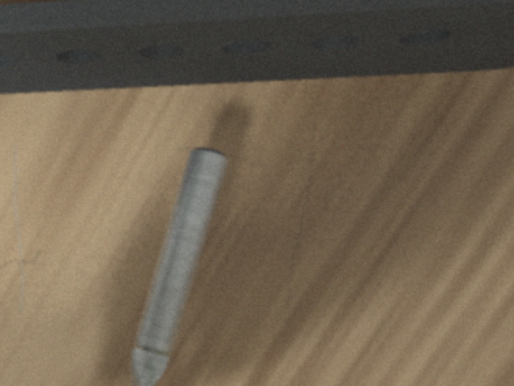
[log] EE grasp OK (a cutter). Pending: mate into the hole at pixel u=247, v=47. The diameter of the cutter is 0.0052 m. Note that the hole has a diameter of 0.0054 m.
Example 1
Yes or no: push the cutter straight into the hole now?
No. Tilt the cutter's rear end 15° right and 4° to the far side, pivoting on its leading end. Shift the cutter 3.9 mm right and 6.1 mm to the near side. Then slide it straight in.
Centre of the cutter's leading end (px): [210, 152]
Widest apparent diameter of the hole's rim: 48 px
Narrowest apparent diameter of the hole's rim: 13 px
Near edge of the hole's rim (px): [247, 40]
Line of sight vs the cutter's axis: 77°
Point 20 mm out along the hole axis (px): [239, 225]
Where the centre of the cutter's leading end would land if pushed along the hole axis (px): [212, 64]
